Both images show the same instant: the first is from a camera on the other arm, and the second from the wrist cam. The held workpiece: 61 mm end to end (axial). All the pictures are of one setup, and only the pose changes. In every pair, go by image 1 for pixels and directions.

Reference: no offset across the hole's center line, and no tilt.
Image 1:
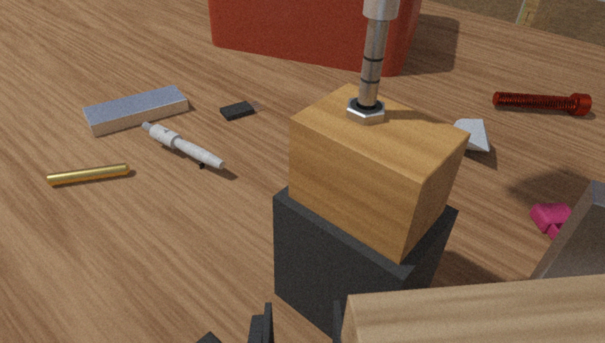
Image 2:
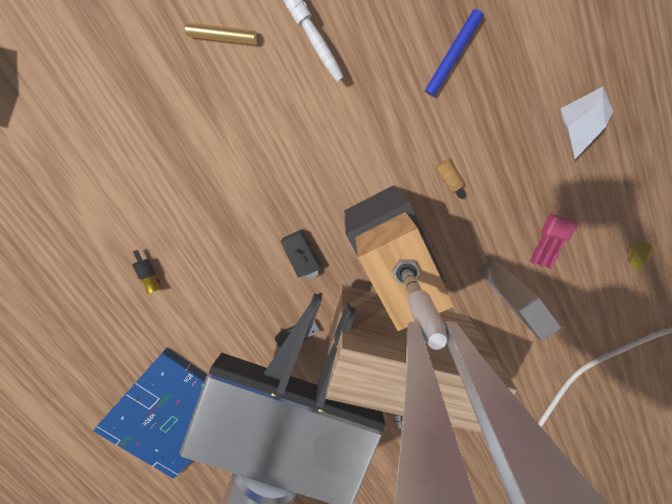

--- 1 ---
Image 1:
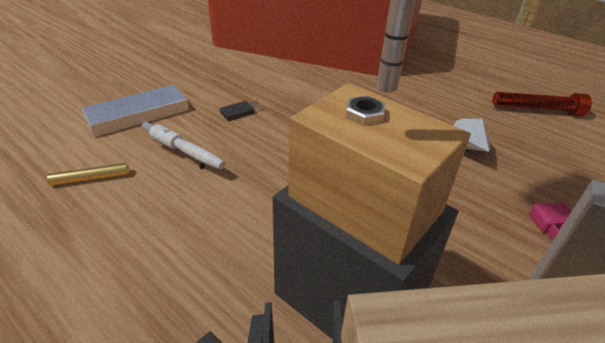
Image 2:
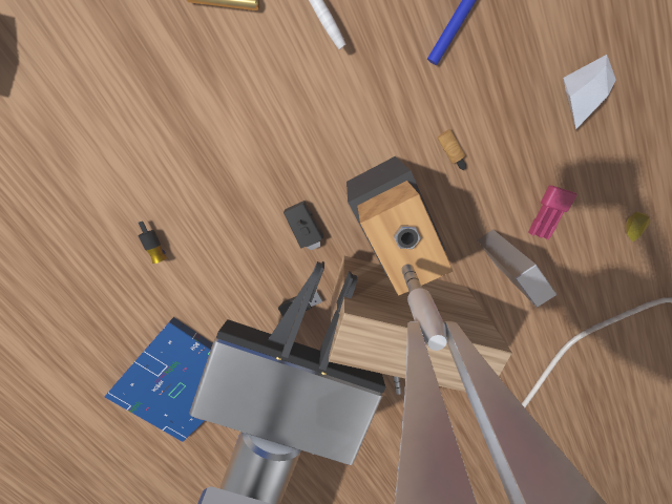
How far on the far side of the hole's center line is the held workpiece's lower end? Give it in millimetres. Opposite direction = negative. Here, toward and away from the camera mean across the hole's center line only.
-10.8
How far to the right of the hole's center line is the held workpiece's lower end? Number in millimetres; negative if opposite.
5.5
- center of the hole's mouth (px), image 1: (366, 105)
